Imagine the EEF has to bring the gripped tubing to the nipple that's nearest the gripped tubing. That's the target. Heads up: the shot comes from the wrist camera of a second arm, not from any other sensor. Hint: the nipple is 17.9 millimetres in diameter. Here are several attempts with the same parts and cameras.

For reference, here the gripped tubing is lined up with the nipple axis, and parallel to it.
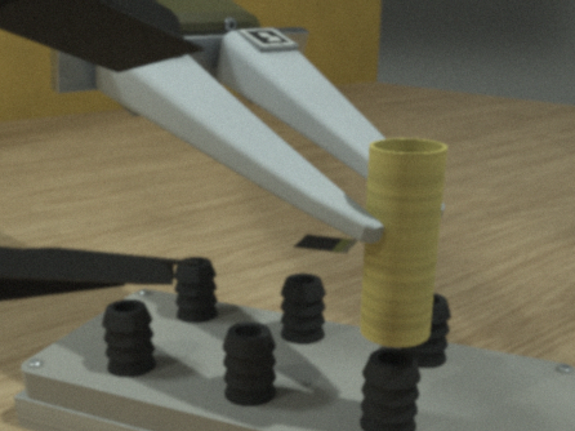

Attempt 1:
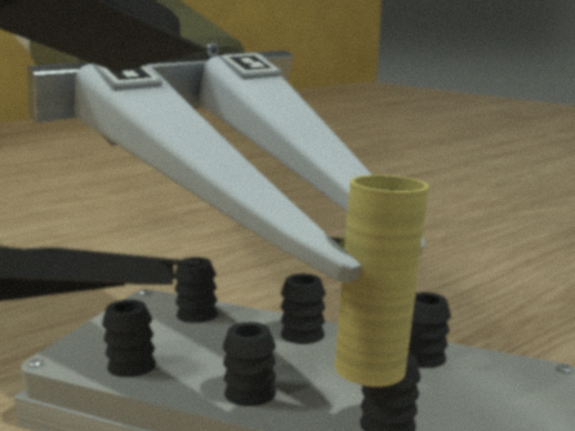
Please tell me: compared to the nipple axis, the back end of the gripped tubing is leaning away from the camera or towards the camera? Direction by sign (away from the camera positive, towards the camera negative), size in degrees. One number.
2

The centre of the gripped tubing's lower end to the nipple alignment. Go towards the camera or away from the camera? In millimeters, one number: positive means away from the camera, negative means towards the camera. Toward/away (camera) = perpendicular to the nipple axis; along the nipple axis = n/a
9.2

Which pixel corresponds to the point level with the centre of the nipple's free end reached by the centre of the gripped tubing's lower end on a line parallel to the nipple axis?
(369, 371)

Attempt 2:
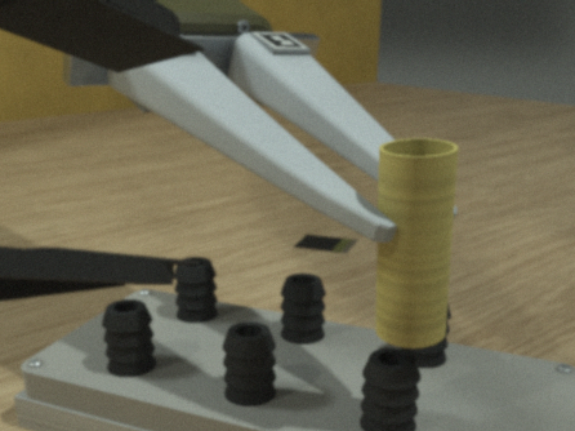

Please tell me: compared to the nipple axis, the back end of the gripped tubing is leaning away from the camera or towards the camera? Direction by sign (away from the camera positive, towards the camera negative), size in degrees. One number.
-2

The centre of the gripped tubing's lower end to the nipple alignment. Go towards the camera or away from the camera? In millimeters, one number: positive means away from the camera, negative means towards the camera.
-1.1

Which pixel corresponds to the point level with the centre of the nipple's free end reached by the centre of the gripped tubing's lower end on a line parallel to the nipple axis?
(407, 358)

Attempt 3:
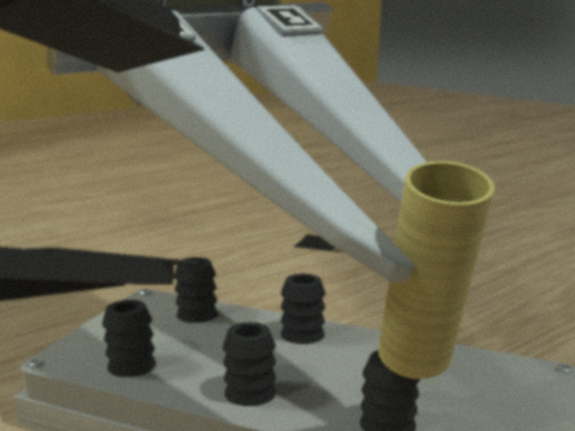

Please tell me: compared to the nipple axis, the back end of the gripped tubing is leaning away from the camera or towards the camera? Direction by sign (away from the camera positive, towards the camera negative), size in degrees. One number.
-15

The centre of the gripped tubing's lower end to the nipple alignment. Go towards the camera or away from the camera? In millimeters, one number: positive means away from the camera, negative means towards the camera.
10.3

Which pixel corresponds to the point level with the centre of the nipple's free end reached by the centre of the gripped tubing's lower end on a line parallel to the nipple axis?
(412, 377)

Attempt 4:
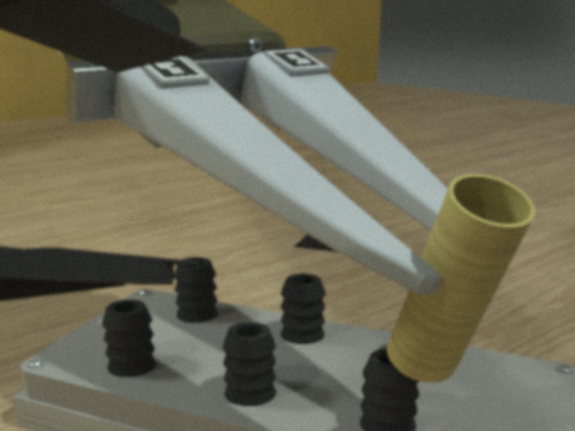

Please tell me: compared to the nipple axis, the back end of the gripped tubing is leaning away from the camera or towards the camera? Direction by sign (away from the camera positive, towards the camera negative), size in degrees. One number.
-18

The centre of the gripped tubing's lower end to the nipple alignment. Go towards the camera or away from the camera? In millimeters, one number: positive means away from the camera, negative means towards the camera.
8.2

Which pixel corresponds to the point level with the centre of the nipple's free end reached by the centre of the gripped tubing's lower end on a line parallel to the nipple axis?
(420, 374)

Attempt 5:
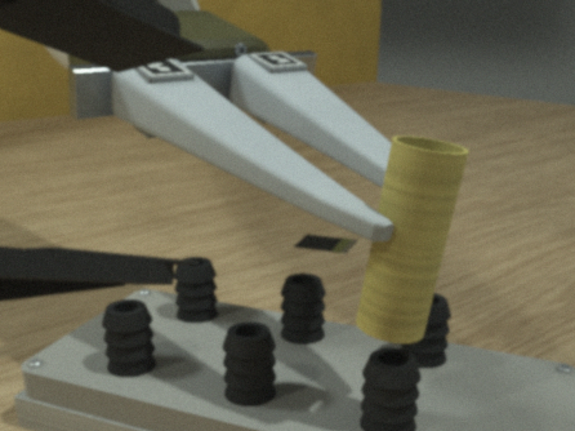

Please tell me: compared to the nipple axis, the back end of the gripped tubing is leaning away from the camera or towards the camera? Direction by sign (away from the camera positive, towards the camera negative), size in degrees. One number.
2

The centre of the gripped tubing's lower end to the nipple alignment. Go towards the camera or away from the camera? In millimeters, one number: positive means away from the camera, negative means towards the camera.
-1.5

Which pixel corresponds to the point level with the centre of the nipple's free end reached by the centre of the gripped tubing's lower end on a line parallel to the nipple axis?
(387, 355)

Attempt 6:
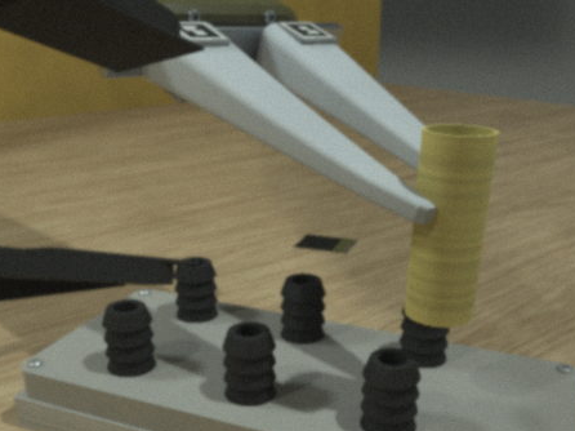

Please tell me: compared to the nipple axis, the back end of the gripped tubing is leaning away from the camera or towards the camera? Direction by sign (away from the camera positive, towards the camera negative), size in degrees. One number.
1

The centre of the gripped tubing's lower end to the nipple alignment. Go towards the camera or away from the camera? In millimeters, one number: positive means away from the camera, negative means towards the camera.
-9.9

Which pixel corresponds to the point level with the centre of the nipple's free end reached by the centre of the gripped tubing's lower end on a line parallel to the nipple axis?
(434, 347)

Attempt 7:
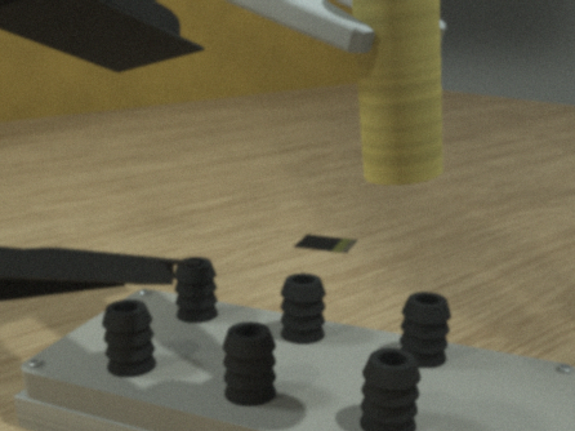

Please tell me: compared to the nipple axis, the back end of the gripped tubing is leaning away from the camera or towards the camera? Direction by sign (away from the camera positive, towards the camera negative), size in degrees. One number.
-2

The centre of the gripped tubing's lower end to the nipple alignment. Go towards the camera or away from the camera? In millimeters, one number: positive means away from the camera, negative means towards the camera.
3.8

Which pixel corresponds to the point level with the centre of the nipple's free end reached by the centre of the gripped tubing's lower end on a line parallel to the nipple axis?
(389, 364)
